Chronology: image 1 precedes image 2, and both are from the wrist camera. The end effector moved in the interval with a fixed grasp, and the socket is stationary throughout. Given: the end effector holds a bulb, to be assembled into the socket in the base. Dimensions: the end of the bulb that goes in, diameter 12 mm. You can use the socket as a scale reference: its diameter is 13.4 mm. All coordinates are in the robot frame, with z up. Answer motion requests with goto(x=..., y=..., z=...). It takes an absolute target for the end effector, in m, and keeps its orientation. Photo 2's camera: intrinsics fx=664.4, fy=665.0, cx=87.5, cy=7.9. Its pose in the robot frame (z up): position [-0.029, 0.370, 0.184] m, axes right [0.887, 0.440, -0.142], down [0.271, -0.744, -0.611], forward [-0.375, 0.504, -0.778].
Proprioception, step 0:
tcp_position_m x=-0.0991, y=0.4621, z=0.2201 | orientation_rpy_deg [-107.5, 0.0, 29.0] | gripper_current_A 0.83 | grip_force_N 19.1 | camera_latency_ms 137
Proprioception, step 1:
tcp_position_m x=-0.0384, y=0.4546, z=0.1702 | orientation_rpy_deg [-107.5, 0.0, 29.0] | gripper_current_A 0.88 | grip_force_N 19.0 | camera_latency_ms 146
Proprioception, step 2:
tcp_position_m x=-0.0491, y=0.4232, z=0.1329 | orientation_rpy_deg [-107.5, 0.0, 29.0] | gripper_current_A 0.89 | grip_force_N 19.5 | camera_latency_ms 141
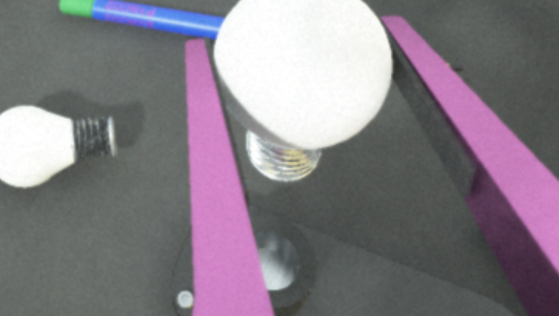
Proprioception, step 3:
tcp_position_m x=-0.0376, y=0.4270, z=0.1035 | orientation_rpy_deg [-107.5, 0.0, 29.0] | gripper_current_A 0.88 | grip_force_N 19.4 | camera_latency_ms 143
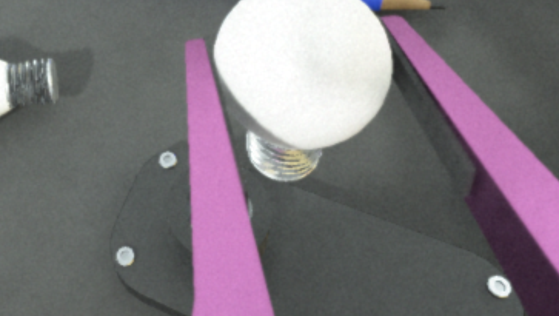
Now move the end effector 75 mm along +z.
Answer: goto(x=-0.0376, y=0.4270, z=0.1785)

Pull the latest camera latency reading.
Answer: 143 ms
